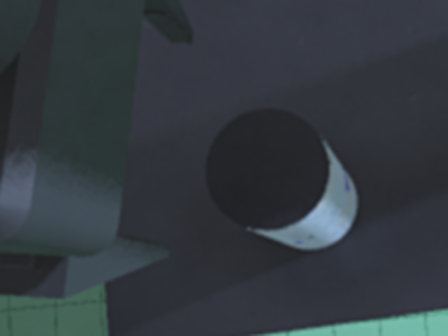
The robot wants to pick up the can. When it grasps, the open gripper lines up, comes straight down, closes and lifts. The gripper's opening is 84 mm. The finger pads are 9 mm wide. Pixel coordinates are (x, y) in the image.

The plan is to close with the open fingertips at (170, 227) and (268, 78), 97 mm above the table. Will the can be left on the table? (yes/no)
yes
